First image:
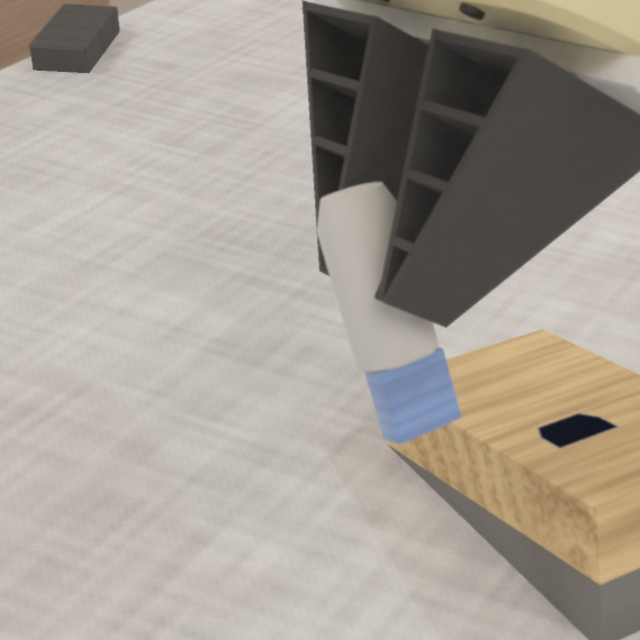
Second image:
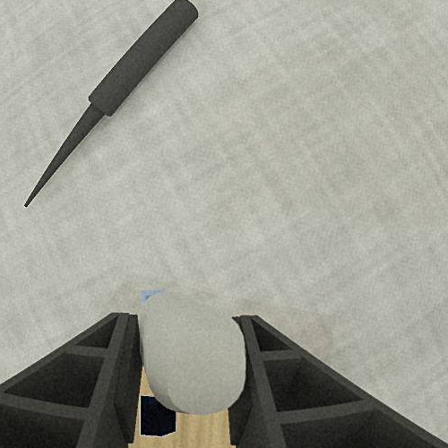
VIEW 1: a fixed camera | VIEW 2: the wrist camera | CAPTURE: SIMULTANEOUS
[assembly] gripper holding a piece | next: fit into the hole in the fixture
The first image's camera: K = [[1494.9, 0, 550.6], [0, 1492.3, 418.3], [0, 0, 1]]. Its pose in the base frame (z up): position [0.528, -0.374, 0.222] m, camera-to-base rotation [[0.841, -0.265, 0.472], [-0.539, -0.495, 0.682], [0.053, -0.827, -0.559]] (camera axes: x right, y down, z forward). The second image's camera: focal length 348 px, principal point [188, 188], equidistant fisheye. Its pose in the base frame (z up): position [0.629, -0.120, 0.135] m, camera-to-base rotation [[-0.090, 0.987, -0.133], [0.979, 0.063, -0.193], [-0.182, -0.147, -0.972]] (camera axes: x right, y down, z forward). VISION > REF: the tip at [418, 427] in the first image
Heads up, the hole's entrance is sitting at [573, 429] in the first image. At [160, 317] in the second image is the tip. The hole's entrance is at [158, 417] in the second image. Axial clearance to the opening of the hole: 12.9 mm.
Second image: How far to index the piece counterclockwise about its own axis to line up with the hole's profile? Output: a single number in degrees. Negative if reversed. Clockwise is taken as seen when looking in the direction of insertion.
-1
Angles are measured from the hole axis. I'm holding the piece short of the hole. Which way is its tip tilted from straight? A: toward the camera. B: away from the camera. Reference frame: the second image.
B
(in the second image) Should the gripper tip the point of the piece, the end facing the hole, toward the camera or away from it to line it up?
Toward the camera
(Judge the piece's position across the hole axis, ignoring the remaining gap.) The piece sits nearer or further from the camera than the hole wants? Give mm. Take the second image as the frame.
Nearer, 39.3 mm.
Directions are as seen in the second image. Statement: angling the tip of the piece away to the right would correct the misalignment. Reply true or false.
true
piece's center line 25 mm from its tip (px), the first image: [386, 317]
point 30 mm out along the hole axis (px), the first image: [566, 306]
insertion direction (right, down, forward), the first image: [0.06, 0.90, 0.42]
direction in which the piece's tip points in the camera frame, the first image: [0.23, 0.92, 0.31]
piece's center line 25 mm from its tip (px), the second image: [175, 335]
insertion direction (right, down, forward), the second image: [-0.01, 0.14, 0.99]
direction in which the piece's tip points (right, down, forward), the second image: [-0.20, 0.21, 0.96]
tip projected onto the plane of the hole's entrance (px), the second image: [163, 308]
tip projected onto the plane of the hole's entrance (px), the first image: [423, 481]
